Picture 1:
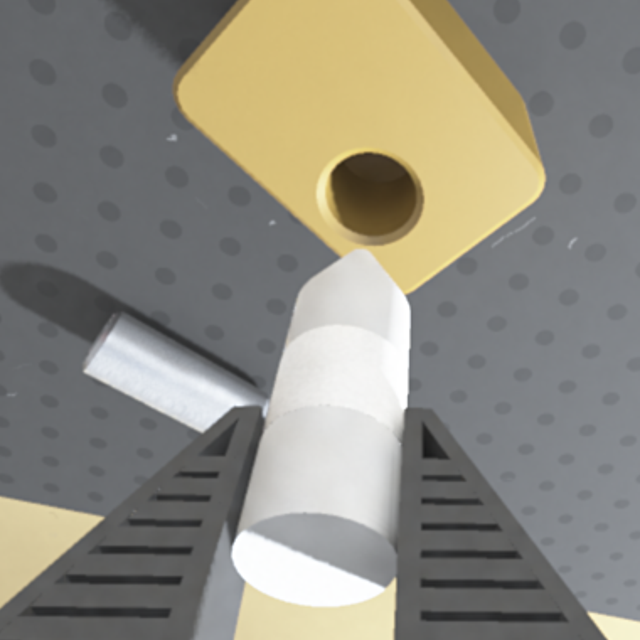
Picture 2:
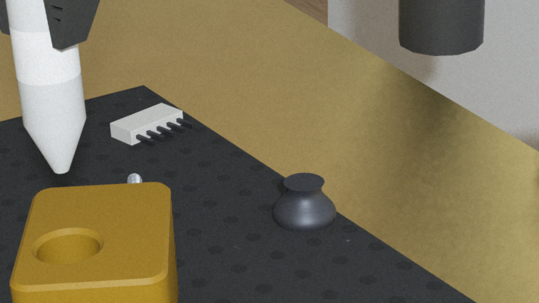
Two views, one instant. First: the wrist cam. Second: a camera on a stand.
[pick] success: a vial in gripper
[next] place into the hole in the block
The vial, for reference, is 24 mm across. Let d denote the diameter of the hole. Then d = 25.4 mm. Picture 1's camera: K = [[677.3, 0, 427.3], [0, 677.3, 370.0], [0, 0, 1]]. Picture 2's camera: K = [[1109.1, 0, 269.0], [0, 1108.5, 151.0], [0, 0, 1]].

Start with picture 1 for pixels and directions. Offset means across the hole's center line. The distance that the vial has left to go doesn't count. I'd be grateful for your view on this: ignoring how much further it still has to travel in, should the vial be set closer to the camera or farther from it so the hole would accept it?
farther
